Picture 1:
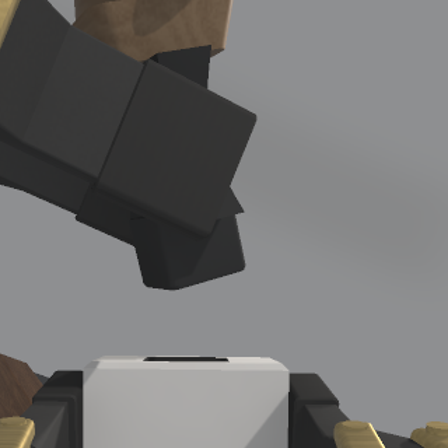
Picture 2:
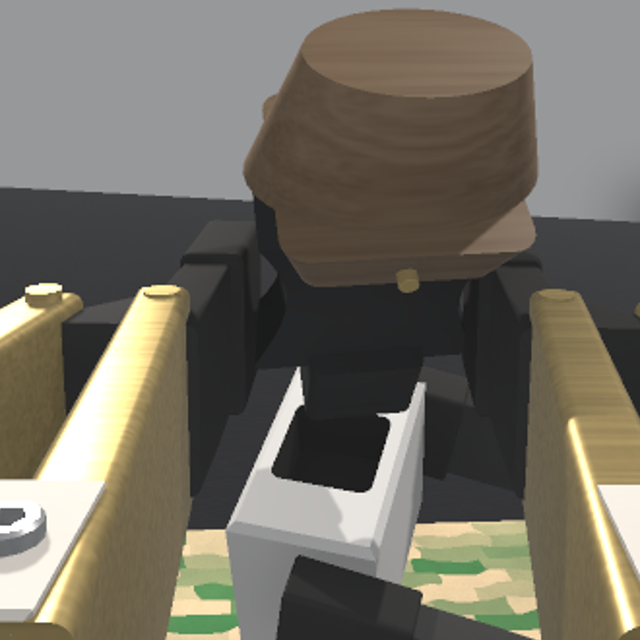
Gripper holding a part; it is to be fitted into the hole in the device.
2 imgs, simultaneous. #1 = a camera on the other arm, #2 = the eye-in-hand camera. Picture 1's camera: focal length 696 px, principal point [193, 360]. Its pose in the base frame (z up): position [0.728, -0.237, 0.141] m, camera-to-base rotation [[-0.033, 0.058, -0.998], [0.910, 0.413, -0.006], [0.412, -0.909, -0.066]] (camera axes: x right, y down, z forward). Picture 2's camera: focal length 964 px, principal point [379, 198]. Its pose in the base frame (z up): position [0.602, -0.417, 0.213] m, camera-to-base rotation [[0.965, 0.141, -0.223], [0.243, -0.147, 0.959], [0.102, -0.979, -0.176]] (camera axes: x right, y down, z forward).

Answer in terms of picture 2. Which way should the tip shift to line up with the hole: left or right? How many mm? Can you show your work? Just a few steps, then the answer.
Tip at [351, 371], hole at [332, 446]
Gap along the axis ≈ 19.6 mm
Pushed straight in, it lands at [353, 443]
Its miss has a component of 20.7 px right
Scale that way ≈ 4.94 px/mm
Offset = 20.7 / 4.94 = 4.2 mm
Answer: left, 4.2 mm

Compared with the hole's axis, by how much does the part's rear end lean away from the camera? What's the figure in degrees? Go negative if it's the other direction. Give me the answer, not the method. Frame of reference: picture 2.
-16

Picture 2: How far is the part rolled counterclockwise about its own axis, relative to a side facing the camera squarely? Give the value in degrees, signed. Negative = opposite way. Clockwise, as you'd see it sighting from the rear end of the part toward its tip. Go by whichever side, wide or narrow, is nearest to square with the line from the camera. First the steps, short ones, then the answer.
Across its tip, its midline runs from [302, 375] to [399, 368]
Square to the camera, that would run from [303, 361] to [399, 382]
So it's rolled about 19° counterclockwise
Answer: 19

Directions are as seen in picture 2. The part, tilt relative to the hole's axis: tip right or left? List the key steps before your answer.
Tip at [351, 371]
50 mm back along its center line: [387, 202]
If it were straight, that would be at [345, 146]
The difference has a component of 38.0 px right
At about 6.31 px/mm, that's 38.0 / 6.31 = 6.0 mm
Its rear end leans asin(6.0 / 50) = 7° that way, so its tip points left
Answer: left

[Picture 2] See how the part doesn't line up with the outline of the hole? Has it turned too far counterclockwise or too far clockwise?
counterclockwise

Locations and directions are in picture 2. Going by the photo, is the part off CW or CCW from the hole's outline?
It's off 24° CCW.

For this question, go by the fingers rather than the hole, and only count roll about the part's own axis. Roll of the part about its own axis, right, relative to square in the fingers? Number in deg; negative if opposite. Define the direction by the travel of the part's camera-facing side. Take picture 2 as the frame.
10

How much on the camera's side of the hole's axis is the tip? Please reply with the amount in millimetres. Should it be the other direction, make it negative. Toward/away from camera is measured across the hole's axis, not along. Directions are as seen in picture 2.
-0.4

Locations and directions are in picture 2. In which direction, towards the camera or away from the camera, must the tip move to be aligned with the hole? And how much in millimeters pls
towards, 0.4 mm
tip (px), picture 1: [194, 278]
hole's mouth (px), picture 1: [186, 359]
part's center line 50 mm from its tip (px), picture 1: [145, 59]
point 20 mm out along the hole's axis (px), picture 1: [187, 277]
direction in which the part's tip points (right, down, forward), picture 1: [0.22, 0.94, 0.25]
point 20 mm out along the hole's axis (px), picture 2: [329, 373]
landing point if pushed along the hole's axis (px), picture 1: [193, 360]

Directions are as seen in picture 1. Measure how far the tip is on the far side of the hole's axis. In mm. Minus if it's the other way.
-3.9

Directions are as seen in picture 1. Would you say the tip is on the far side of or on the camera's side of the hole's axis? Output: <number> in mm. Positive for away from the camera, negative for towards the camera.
-3.9
